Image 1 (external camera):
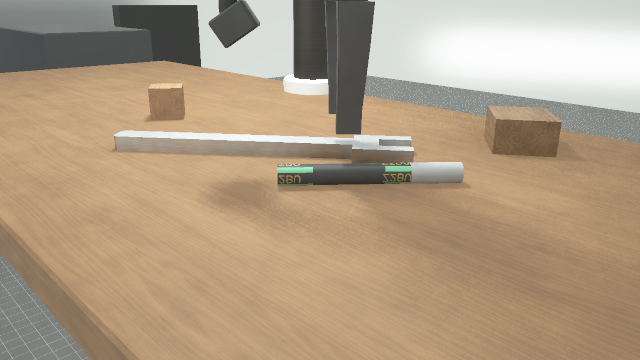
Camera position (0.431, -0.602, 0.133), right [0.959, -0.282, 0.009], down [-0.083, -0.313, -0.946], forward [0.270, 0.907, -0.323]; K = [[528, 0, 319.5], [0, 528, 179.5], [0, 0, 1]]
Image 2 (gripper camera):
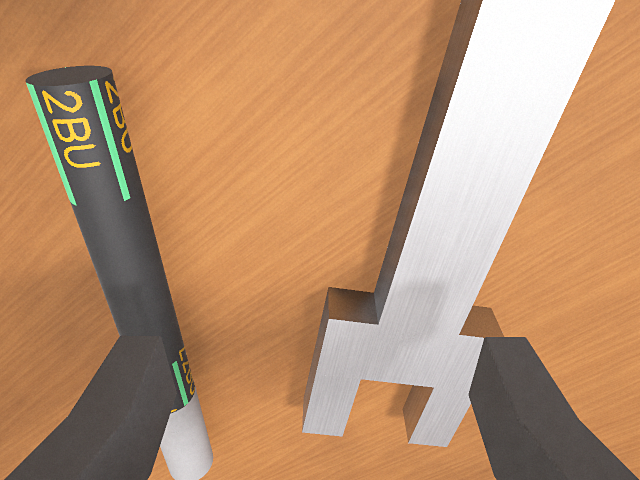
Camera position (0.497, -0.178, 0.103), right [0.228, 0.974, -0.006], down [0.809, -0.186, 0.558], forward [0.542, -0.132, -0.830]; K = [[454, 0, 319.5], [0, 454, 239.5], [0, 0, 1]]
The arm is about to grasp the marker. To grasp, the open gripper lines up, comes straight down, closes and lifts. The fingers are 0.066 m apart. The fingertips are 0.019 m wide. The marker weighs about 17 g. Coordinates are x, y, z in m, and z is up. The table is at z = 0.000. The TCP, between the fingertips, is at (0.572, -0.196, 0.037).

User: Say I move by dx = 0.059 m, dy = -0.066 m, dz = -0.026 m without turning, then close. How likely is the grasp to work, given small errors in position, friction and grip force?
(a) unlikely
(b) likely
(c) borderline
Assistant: c
